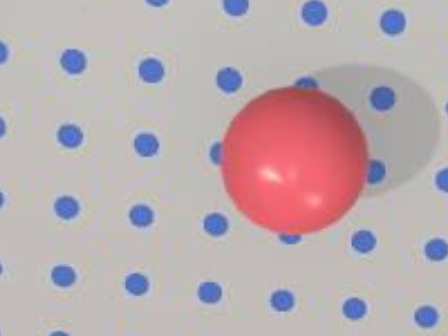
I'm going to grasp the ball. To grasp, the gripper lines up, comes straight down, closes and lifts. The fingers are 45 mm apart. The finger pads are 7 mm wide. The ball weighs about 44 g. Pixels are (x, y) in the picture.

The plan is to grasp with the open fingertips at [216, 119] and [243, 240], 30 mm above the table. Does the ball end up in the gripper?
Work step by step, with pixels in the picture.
Way in: clear.
The fingers overlap it by 13 mm from their tips.
They only catch its edge, so the first finger pushes it aside.
Answer: No
